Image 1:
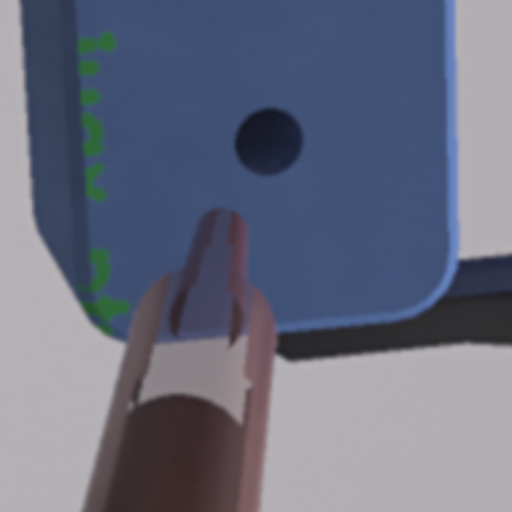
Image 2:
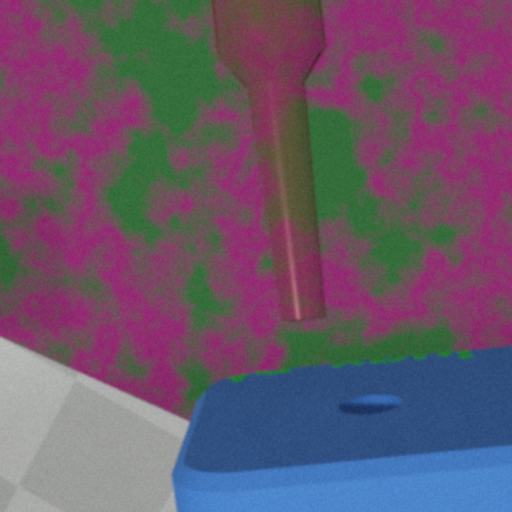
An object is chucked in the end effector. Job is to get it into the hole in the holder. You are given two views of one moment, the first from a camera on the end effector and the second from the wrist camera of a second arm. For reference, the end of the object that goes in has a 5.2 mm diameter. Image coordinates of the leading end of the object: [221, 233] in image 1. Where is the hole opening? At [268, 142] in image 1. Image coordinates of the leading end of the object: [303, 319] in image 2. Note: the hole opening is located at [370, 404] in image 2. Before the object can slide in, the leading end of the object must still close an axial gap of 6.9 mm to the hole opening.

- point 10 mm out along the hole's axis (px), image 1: [300, 170]
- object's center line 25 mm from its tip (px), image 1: [203, 337]
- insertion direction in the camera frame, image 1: [-0.08, -0.25, 0.97]
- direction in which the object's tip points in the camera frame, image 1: [0.19, -0.28, 0.94]
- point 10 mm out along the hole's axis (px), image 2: [358, 292]
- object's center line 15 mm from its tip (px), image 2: [283, 153]
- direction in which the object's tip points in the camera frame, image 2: [0.11, 0.99, -0.03]
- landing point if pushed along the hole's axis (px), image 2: [311, 392]
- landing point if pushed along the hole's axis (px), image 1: [203, 211]

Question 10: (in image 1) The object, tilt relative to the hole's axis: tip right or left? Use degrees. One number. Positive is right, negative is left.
+15

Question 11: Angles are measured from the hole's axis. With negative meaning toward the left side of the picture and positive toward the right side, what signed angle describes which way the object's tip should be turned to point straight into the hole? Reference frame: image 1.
-15°

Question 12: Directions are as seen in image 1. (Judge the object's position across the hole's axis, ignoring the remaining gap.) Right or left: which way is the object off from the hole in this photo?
It's off to the left.

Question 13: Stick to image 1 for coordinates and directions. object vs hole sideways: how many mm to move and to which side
5.2 mm, right

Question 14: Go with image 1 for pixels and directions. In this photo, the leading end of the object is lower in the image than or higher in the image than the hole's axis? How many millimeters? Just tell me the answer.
5.7 mm lower

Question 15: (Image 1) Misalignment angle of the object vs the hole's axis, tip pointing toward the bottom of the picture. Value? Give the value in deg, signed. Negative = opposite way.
-2

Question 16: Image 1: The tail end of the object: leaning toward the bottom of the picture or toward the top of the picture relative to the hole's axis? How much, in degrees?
2° down

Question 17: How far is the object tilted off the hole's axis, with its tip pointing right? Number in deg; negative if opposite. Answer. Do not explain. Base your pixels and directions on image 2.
0

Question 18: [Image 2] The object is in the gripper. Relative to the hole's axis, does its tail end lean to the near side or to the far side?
far side

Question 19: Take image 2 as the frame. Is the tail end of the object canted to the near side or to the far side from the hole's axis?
far side
